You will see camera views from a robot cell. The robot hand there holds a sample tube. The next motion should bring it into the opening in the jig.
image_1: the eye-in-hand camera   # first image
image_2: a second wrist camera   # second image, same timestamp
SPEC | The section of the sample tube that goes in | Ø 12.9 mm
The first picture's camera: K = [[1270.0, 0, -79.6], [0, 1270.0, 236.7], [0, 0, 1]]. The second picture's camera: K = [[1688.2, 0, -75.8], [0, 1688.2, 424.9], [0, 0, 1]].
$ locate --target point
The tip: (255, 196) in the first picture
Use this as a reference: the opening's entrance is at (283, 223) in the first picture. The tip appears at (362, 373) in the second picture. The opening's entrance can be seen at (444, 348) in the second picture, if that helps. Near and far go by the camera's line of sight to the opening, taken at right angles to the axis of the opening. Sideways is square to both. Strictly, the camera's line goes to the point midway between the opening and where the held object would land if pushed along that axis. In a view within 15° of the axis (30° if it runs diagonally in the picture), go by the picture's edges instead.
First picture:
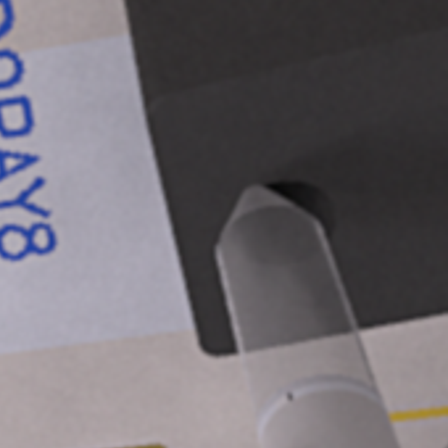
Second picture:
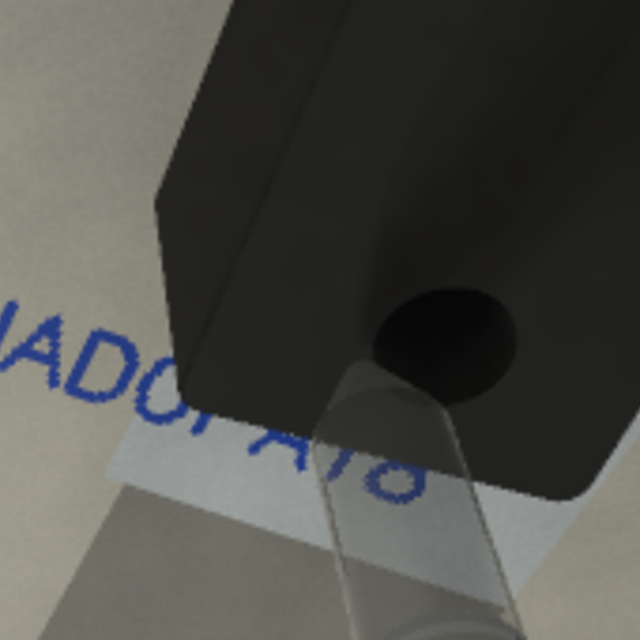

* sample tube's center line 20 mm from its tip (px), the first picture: (283, 290)
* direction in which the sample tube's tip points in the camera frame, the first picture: [0.05, -0.58, 0.81]
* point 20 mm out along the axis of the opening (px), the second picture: (489, 470)
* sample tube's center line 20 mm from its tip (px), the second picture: (398, 499)
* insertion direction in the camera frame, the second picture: [0.05, -0.58, 0.81]
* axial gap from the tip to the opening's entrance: 3.6 mm
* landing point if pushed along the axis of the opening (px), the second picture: (356, 353)
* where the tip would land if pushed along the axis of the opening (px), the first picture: (250, 181)
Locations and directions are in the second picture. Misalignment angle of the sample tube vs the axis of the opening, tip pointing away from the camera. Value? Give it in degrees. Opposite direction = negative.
0
